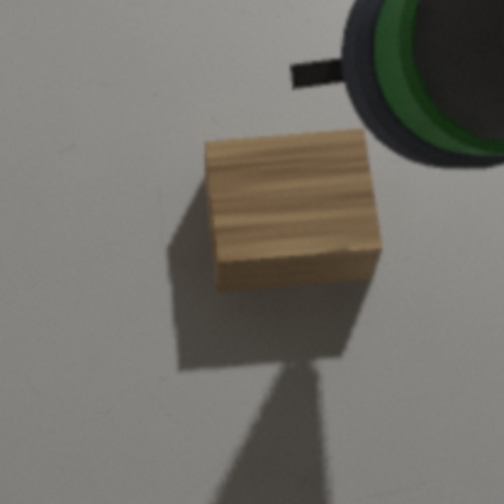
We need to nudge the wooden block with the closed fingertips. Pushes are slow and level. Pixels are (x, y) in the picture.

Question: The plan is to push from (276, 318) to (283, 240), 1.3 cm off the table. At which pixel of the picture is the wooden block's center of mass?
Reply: (289, 210)

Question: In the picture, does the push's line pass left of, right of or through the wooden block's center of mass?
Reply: Through it

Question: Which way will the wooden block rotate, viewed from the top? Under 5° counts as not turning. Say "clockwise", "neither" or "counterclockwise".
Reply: neither
